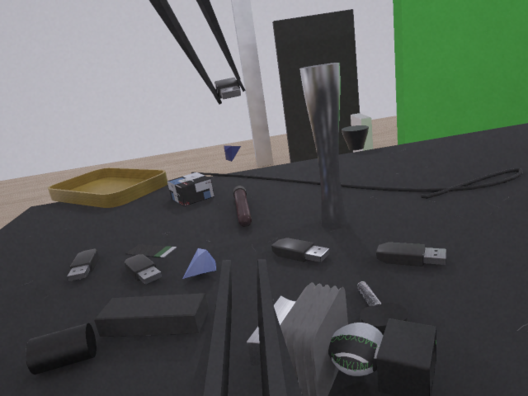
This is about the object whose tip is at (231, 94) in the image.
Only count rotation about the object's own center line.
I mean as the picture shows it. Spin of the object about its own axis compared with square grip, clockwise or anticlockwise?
Clockwise

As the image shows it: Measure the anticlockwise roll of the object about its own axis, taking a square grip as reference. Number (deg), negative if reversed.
-17

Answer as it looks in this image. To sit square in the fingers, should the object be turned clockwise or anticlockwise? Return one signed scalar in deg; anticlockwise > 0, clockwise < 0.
17
